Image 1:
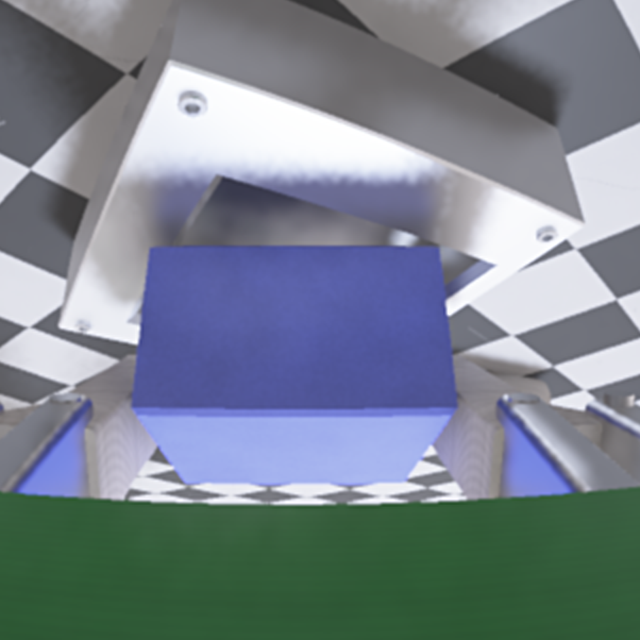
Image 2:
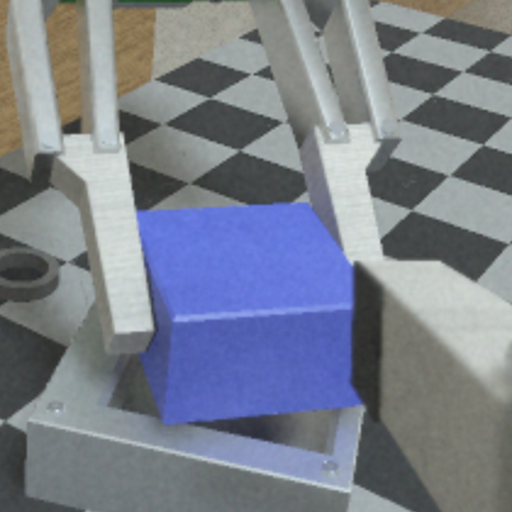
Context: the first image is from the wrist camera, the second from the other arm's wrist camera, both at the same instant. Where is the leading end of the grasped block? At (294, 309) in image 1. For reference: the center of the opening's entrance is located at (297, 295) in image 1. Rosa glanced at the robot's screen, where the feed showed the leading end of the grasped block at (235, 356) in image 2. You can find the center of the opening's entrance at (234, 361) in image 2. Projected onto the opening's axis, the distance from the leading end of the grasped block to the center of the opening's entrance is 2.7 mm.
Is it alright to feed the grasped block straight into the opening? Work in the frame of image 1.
No. Turn the grasped block 27° clockwise, as seen from its tail end. Then push it straight in.
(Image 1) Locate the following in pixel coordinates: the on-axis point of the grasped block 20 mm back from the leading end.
(294, 401)
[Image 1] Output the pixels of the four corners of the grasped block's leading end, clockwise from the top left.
(156, 246), (432, 246), (395, 356), (193, 356)
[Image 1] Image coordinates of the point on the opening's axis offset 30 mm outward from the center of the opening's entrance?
(297, 435)
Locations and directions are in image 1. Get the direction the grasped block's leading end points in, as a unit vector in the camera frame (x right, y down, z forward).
[0.00, -0.89, 0.45]
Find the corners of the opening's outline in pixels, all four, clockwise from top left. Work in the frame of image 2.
(159, 288), (348, 325), (325, 448), (106, 401)
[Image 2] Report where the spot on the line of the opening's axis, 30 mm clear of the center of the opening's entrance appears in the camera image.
(246, 264)
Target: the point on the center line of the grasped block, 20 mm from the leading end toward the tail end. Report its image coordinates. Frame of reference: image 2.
(242, 292)
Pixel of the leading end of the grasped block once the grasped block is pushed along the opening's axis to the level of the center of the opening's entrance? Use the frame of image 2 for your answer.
(234, 364)
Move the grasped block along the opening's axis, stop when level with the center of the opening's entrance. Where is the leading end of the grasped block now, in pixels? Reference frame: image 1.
(294, 298)
